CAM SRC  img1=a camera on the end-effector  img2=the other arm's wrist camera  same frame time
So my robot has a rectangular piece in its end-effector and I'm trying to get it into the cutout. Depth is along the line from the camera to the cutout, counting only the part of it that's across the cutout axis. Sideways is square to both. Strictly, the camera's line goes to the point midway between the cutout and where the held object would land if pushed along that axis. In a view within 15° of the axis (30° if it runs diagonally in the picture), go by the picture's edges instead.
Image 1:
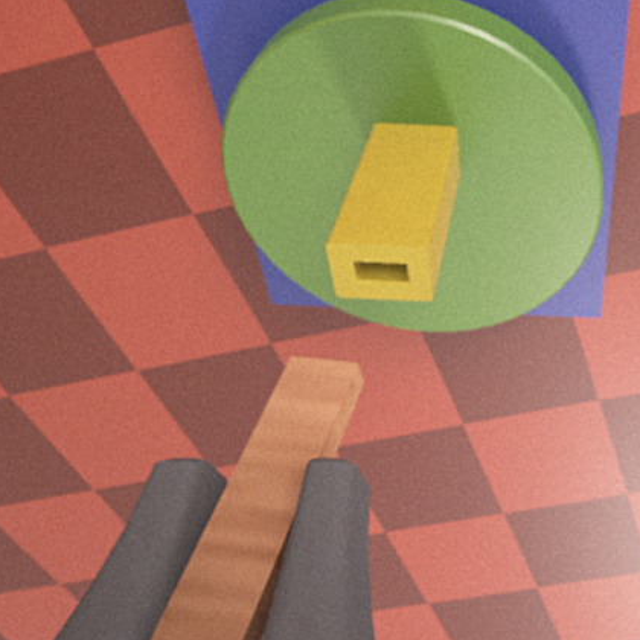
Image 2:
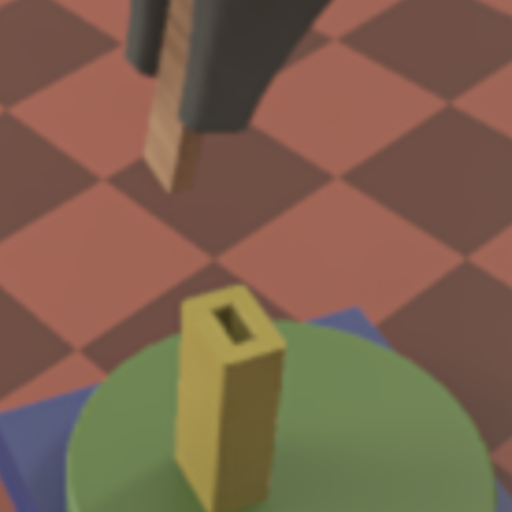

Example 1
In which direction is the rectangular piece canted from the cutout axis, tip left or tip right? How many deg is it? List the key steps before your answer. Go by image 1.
Tip at (329, 365)
30 mm back along its center line: (237, 571)
If it were straight, that would be at (263, 564)
The difference has a component of 23.6 px left
At about 9.51 px/mm, that's 23.6 / 9.51 = 2.5 mm
Its back end leans asin(2.5 / 30) = 5° that way, so its tip points right
Final answer: 5° right
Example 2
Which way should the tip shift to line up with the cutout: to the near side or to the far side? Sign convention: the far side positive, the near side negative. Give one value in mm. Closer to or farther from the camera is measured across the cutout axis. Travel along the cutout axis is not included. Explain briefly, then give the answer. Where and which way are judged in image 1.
Image 1: tip at (329, 365), cutout at (380, 273)
Image 2: tip at (167, 175), cutout at (233, 323)
Let g be the gap along the axis, d the offset away from image 1's camera, and s the offset to the right in image 1
s ≈ -3.2 mm
In image 1 it looks 14.2 mm out along the axis: 0.67 g + 0.75 d + 0.01 s = 14.2
In image 2 it looks -12.8 mm across the axis (right is positive): 0.99 d - 0.17 s = -12.8
Solving: g = 36.3 mm, d = -13.5 mm
Final answer: 13.5
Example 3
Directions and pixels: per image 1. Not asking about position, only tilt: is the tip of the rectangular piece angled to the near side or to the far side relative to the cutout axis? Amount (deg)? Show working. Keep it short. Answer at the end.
Tip at (329, 365)
30 mm back along its center line: (237, 571)
If it were straight, that would be at (263, 564)
The difference has a component of 14.7 px to the far side
At about 4.47 px/mm, that's 14.7 / 4.47 = 3.3 mm
Its back end leans asin(3.3 / 30) = 6° that way, so its tip points to the near side
Final answer: 6° to the near side
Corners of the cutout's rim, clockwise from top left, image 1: (352, 262), (406, 264), (408, 283), (355, 281)
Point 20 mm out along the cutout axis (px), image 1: (357, 350)
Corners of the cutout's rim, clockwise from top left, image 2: (211, 310), (232, 303), (256, 337), (234, 343)
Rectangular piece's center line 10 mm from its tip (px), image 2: (176, 128)
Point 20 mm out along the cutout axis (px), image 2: (240, 238)
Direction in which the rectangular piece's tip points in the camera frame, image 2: [-0.14, 0.67, 0.73]
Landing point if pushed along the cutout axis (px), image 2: (161, 337)
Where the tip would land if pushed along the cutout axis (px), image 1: (380, 211)
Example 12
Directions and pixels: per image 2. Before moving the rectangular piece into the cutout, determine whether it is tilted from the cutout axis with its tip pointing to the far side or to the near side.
Far side
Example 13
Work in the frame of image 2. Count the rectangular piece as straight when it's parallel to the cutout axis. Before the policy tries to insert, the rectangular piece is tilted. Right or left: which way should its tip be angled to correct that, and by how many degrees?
Right, 7 degrees
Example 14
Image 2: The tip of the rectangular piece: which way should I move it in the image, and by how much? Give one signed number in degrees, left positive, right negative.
-7°
